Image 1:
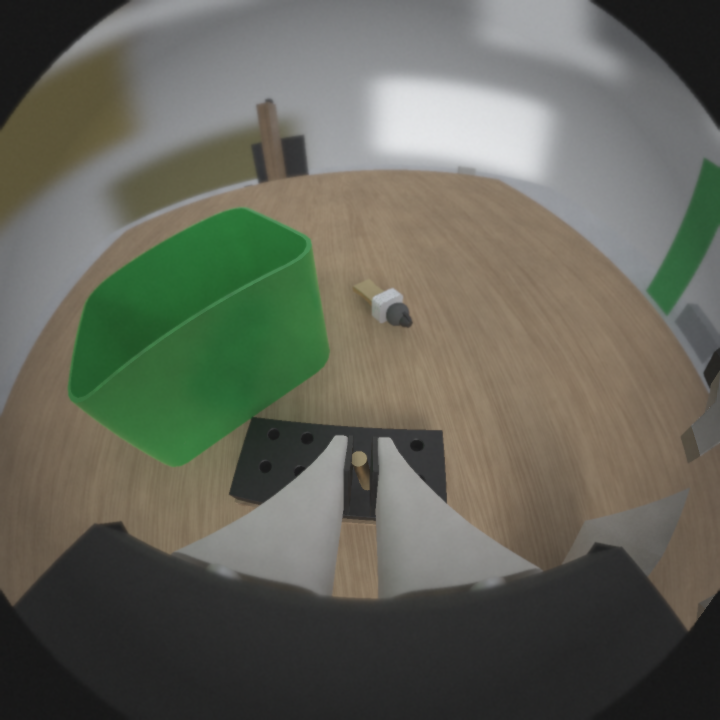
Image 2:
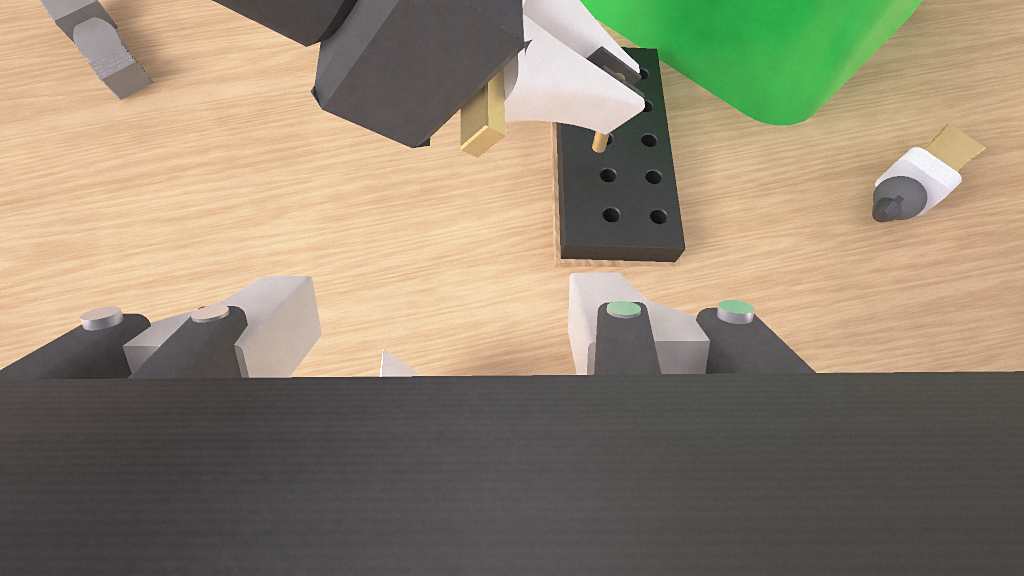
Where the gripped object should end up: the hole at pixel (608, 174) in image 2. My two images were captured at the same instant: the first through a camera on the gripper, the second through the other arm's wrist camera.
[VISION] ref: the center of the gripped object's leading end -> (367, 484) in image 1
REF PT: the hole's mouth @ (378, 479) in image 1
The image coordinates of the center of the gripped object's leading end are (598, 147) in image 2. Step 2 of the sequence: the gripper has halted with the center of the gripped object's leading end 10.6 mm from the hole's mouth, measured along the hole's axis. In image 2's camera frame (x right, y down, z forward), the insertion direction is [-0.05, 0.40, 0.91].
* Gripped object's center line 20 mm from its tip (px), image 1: (362, 470)
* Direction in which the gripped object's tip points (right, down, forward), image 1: [0.11, 0.66, 0.74]
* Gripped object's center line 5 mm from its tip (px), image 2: (601, 137)
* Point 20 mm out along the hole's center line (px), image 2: (620, 141)
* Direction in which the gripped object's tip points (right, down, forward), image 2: [-0.04, 0.48, 0.88]
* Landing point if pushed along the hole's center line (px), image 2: (593, 164)
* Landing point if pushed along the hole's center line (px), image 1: (367, 490)
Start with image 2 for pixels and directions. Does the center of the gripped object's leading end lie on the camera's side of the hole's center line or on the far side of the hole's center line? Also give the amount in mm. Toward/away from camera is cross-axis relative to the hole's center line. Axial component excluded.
Far side, 2.4 mm
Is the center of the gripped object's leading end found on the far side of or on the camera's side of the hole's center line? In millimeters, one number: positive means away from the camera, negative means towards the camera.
+2.4
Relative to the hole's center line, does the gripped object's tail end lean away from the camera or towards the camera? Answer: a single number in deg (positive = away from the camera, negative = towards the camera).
+4
